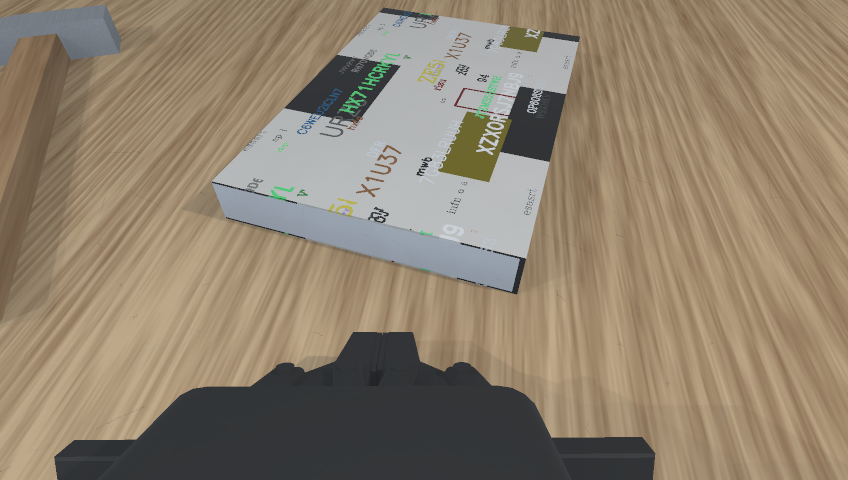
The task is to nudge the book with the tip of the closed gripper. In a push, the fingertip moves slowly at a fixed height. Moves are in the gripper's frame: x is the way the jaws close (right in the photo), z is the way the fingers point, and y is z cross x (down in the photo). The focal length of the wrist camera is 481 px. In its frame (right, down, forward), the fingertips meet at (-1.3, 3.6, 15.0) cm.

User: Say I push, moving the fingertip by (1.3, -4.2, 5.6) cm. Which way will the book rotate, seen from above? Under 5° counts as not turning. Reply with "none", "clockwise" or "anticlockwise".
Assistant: none

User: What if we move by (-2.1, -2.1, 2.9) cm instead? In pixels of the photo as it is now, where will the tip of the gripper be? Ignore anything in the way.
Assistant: (330, 267)

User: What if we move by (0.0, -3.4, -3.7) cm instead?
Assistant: (370, 281)

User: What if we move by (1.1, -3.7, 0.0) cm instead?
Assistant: (419, 239)

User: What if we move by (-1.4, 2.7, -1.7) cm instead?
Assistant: (331, 469)
